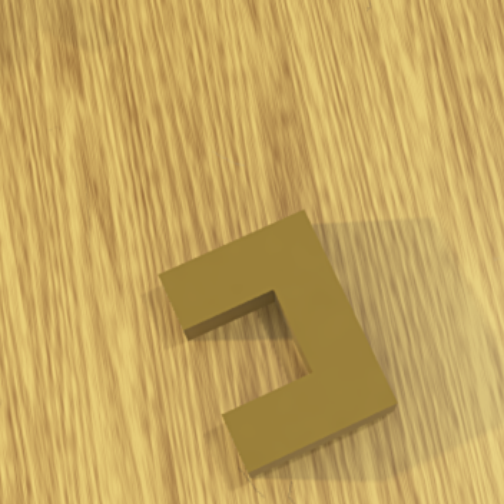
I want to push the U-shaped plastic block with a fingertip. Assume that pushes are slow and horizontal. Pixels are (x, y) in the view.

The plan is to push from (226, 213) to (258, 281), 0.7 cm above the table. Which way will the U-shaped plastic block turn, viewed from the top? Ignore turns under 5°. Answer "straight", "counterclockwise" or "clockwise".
straight
